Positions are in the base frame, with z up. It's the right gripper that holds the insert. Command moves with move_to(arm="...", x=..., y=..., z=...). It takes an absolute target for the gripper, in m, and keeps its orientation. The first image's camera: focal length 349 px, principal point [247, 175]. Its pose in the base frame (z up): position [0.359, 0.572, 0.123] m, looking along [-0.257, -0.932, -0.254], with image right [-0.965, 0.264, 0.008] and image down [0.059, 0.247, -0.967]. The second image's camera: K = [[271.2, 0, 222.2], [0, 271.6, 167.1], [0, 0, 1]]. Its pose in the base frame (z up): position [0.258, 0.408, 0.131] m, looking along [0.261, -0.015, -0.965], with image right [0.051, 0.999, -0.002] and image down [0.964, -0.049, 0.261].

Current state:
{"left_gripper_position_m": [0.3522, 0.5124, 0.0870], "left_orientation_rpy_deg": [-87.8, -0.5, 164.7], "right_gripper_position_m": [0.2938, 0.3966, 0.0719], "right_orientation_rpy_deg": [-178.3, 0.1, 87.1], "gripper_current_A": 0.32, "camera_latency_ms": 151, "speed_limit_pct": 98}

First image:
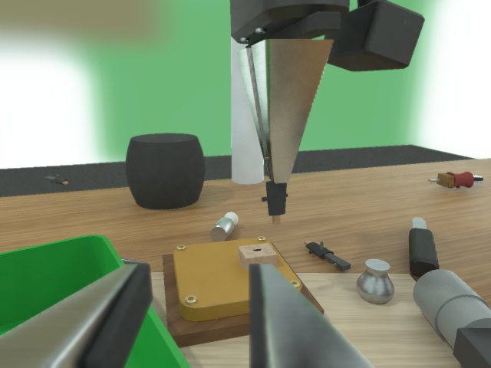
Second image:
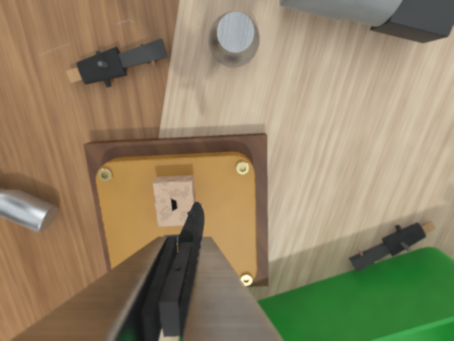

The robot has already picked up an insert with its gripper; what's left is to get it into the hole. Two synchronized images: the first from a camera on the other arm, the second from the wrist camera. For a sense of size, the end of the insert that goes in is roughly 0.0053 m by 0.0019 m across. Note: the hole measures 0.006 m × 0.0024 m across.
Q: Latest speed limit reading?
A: 98%
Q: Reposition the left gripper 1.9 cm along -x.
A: move_to(arm="left", x=0.3332, y=0.5124, z=0.0870)
